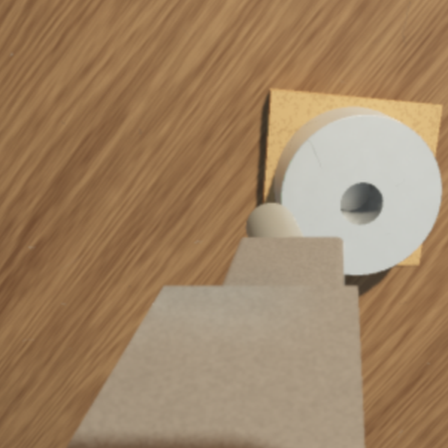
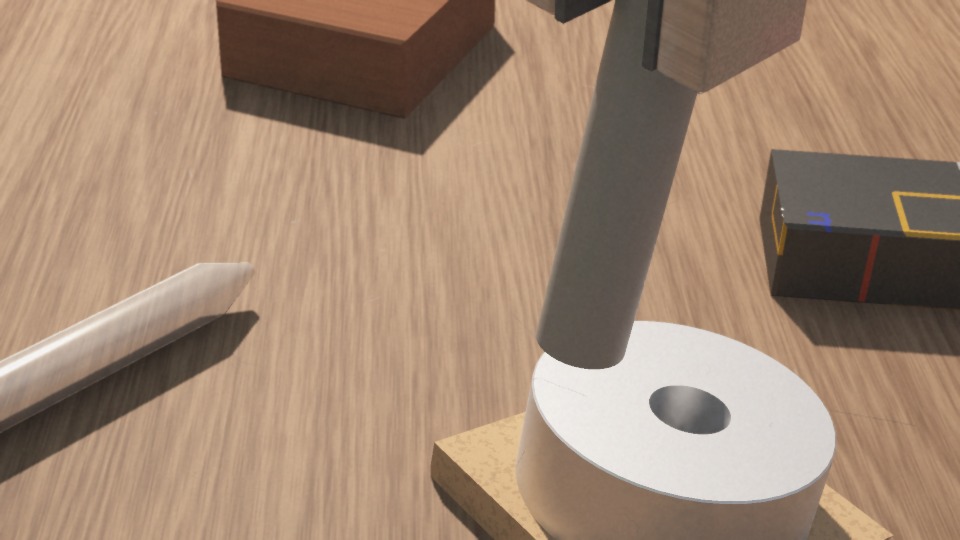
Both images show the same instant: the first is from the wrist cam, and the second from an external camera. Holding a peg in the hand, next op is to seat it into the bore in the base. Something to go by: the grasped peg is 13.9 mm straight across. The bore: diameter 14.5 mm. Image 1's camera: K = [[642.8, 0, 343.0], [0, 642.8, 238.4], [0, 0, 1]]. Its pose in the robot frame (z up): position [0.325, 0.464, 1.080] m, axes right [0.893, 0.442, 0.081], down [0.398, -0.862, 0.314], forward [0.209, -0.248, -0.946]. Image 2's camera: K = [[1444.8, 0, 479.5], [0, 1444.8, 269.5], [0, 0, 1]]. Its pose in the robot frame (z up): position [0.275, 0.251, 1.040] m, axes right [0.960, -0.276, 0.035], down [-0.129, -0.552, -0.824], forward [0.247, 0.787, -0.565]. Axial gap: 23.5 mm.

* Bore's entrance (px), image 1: (361, 203)
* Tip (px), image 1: (270, 226)
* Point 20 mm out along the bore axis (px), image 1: (378, 222)
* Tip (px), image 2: (580, 342)
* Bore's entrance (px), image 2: (689, 409)
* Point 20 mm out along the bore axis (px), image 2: (715, 312)
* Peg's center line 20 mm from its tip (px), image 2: (609, 229)
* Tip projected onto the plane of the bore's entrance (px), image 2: (554, 465)
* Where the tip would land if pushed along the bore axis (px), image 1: (262, 204)

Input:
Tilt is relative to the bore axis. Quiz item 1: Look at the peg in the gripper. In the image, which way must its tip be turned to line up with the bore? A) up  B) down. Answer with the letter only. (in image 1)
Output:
B
